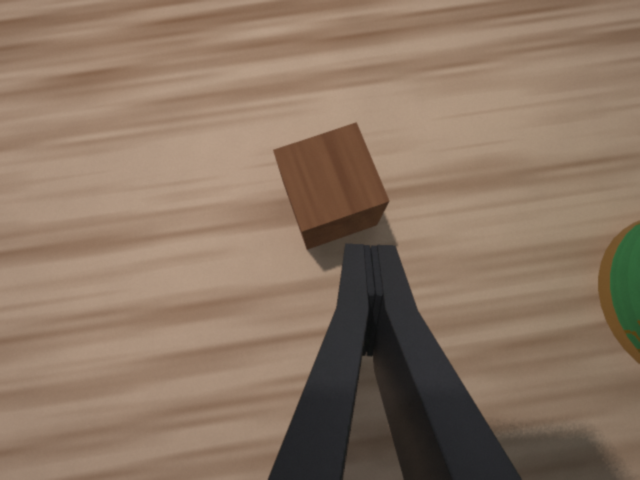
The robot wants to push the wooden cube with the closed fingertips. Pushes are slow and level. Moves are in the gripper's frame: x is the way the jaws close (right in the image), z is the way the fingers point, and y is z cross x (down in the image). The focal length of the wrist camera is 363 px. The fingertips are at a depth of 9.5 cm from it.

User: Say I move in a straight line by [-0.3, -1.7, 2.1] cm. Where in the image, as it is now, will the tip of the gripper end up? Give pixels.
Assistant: [356, 180]

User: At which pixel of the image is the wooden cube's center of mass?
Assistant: [329, 191]

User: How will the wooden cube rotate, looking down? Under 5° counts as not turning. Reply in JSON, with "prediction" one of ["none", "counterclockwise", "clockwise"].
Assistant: {"prediction": "counterclockwise"}
